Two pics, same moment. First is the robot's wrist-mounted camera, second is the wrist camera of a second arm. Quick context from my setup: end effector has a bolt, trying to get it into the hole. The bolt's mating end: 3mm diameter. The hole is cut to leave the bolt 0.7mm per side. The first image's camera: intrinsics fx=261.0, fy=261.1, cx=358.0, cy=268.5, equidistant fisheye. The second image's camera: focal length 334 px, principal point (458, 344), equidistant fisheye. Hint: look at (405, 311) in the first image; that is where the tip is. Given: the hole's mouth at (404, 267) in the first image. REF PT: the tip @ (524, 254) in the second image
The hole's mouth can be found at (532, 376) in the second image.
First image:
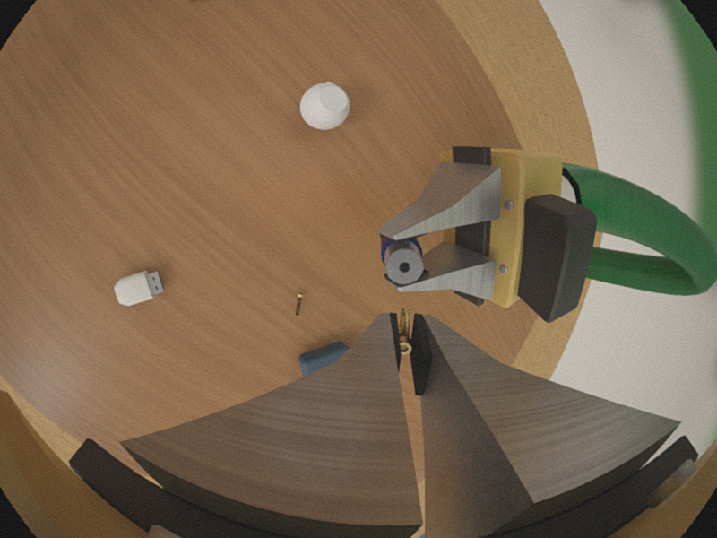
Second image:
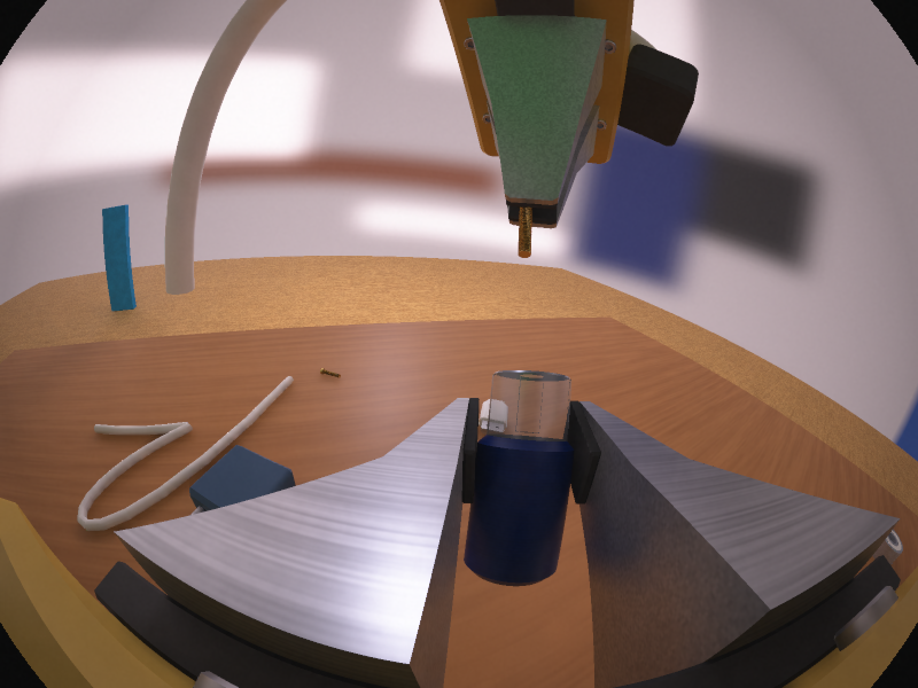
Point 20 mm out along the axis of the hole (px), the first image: (410, 292)
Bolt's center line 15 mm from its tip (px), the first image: (403, 343)
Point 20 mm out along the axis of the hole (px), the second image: (537, 278)
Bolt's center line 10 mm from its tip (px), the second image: (525, 219)
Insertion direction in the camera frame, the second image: [-0.11, 0.97, -0.21]
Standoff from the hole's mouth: 26.5 mm
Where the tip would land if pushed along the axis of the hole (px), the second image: (517, 376)
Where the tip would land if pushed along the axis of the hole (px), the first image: (399, 274)
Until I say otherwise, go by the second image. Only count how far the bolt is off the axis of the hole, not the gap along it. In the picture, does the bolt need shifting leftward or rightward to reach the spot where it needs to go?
It needs shifting rightward.
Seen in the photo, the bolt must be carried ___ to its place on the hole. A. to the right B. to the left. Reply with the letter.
A
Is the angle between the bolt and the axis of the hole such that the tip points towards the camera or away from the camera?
Towards
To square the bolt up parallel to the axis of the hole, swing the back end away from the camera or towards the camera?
Towards
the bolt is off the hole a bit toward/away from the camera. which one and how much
away, 2.0 mm
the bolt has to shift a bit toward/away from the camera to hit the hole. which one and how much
toward, 2.0 mm
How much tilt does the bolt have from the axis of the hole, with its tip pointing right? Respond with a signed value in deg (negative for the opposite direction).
0
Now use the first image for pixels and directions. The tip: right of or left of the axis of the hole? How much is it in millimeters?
Left, 2.6 mm
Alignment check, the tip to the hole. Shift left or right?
Right
